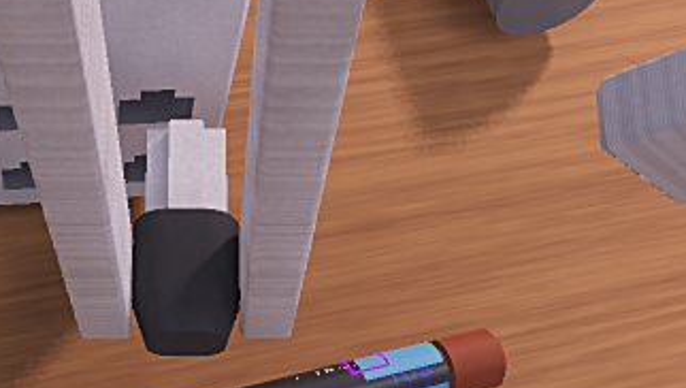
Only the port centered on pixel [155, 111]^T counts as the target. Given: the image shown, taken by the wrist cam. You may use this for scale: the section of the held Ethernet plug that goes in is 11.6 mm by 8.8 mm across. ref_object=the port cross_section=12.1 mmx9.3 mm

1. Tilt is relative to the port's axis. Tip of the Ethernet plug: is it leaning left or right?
Right.
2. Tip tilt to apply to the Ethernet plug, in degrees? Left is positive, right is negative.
+7.5°
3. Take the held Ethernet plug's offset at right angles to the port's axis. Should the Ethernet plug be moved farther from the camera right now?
Yes
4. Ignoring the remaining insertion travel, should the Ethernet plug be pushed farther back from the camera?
Yes.
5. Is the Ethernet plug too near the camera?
Yes
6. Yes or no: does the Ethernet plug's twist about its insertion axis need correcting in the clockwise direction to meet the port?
Yes
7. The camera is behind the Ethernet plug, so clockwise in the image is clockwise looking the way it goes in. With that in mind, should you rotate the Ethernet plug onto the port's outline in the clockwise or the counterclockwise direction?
Rotate it in the clockwise direction.
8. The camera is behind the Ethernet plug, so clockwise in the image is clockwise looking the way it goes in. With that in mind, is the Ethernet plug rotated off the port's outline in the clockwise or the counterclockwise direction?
It's rotated off in the counterclockwise direction.
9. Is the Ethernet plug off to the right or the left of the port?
It's off to the right.
